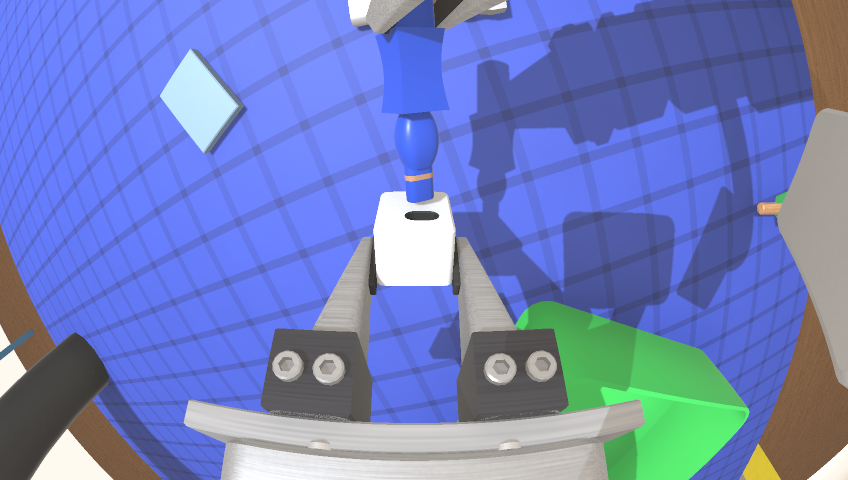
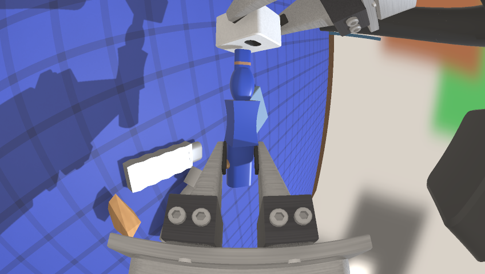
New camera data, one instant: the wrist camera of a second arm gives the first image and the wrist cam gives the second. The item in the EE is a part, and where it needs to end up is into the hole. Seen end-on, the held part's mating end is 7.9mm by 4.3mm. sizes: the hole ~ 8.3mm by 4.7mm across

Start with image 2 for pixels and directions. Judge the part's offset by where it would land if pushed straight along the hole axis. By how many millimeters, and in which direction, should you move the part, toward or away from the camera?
4.0 mm toward the camera
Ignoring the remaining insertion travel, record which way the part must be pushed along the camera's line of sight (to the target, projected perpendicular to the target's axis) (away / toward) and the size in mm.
Toward, 4.0 mm
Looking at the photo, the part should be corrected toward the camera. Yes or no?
Yes
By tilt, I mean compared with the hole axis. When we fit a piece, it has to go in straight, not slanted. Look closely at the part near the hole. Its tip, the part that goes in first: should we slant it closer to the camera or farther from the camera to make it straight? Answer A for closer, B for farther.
B
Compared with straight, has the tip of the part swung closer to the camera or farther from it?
closer
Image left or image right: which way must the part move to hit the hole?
Image right
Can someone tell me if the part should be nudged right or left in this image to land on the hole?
It should be nudged right.
